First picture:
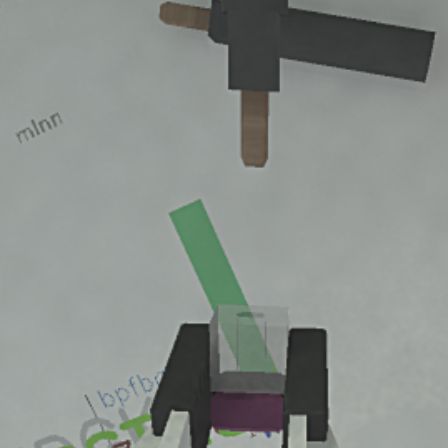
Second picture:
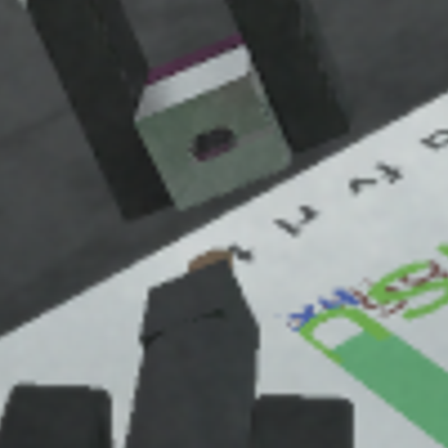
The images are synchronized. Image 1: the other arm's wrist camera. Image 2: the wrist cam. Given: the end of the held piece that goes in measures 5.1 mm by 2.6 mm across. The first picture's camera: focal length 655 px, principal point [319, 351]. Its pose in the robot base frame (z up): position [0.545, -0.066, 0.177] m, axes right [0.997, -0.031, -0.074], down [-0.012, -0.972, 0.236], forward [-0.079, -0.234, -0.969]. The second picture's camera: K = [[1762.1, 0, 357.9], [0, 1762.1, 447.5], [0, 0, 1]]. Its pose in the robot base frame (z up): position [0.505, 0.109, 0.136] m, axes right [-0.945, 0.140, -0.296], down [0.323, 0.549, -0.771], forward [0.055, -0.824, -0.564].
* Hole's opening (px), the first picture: [251, 314]
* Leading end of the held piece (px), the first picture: [254, 166]
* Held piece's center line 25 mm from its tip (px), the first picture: [254, 19]
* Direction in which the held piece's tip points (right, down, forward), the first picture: [-0.04, 0.93, 0.36]
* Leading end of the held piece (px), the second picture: [211, 258]
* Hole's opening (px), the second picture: [212, 144]
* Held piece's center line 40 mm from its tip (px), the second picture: [189, 430]
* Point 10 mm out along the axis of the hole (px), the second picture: [207, 171]
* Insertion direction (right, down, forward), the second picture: [-0.02, -0.47, 0.88]
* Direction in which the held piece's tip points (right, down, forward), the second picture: [-0.03, -0.47, 0.88]
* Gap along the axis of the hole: 28 mm
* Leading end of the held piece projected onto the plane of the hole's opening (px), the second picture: [224, 171]
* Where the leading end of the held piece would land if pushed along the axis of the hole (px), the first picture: [253, 309]

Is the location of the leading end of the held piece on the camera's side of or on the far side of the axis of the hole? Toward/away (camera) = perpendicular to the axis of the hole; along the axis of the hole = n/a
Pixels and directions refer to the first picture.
Far side

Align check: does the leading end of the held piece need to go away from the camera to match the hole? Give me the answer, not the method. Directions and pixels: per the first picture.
No

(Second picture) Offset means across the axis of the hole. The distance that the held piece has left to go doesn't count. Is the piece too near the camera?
No

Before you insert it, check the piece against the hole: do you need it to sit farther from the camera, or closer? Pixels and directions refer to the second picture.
Closer
